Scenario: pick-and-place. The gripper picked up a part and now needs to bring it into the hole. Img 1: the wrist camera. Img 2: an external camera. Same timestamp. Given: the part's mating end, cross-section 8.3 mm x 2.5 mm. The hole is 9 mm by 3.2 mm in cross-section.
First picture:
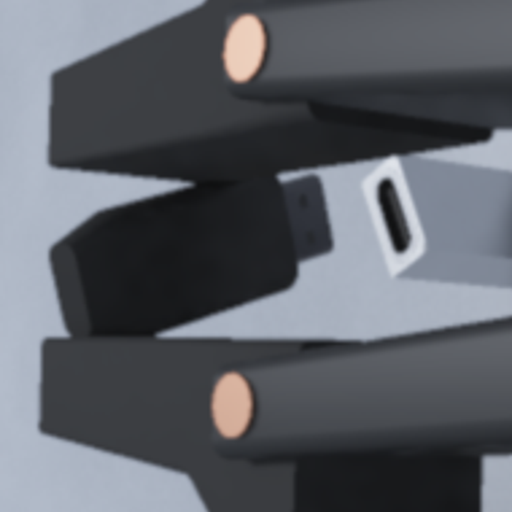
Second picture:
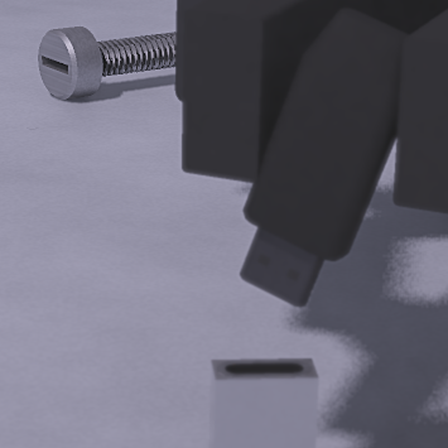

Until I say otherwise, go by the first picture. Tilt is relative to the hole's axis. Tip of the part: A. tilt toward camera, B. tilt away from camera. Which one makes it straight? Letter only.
A

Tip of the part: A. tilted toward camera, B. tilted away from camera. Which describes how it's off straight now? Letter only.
B

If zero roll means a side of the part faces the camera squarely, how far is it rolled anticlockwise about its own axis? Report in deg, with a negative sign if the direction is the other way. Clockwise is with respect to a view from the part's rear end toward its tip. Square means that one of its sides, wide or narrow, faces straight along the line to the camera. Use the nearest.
-8

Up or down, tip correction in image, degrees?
Down 17°

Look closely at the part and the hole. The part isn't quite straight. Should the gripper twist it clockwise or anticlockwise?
anticlockwise

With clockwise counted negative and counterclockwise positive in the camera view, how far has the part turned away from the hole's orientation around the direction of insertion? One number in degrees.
-28°

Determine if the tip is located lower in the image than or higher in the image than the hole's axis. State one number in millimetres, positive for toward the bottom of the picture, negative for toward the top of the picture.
0.6

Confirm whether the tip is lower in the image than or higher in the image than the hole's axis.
lower

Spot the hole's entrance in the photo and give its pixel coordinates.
x=393, y=215

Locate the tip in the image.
x=321, y=213

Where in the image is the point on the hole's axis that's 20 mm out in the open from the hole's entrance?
x=238, y=196

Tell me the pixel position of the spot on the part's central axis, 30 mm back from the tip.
x=88, y=285

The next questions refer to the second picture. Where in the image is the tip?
x=272, y=291

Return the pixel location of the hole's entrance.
x=264, y=368

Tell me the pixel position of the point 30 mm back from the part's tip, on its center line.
x=371, y=44

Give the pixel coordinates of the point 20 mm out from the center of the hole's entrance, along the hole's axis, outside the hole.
x=270, y=199

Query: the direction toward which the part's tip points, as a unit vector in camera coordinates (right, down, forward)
[-0.36, 0.87, 0.33]

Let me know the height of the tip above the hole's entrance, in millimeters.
9.5 mm

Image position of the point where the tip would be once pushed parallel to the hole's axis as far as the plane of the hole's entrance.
x=269, y=370

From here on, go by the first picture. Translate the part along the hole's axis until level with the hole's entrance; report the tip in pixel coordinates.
x=392, y=221

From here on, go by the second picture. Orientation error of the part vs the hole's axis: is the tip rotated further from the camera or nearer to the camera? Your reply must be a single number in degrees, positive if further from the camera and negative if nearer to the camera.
2

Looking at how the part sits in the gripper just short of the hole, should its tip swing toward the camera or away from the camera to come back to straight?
Its tip should swing 2° toward the camera.
